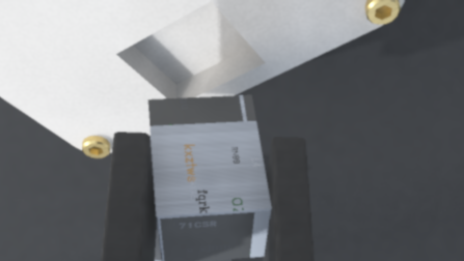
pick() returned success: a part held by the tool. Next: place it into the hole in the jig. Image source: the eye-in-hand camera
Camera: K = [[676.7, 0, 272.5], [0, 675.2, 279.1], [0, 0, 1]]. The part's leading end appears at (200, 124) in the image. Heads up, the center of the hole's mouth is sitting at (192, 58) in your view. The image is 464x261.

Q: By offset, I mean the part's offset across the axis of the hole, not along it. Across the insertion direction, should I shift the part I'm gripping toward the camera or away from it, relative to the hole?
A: I should shift it toward the camera.

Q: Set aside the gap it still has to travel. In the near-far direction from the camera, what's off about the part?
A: It's too far from the camera.

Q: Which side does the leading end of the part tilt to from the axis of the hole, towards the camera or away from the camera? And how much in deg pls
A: 4° away

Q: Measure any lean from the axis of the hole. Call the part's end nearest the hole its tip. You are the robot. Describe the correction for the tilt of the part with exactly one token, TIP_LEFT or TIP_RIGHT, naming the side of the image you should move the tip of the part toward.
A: TIP_RIGHT

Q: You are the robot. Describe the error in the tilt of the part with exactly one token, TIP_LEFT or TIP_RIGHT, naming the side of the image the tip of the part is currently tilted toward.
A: TIP_LEFT

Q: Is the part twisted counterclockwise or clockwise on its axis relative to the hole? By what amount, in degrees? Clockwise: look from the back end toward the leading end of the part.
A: 36° clockwise

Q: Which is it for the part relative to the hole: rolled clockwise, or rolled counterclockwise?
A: Clockwise

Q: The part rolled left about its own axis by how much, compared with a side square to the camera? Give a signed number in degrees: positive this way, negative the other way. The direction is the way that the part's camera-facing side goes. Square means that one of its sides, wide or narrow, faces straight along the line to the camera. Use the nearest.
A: -4

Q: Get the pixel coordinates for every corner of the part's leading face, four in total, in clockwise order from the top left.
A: (147, 98), (251, 93), (247, 147), (153, 153)

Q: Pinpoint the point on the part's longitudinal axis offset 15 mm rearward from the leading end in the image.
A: (207, 179)

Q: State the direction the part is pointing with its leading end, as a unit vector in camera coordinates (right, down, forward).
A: [-0.14, -0.87, 0.48]

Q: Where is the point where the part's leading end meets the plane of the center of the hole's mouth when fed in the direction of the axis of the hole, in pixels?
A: (199, 81)
